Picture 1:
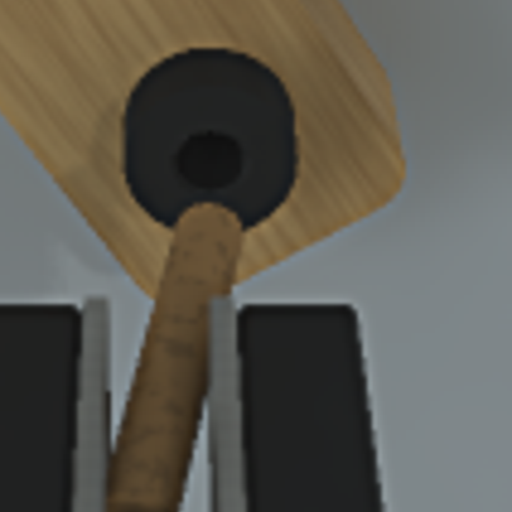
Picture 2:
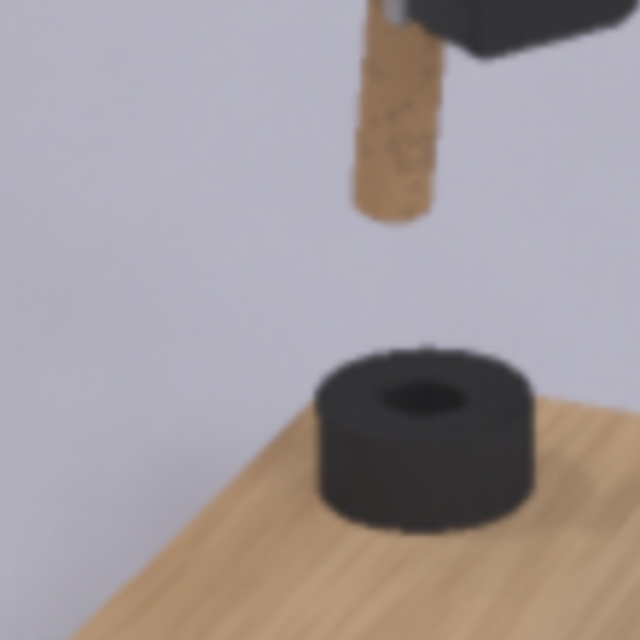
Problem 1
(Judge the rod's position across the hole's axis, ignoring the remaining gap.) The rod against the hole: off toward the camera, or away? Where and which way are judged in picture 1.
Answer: toward the camera
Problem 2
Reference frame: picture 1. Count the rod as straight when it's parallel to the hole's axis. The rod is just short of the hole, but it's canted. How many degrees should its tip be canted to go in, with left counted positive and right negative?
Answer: +9.0°
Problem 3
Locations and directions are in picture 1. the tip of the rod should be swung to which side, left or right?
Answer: left
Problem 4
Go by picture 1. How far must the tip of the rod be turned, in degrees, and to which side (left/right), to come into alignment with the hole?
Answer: 9.0 degrees, left
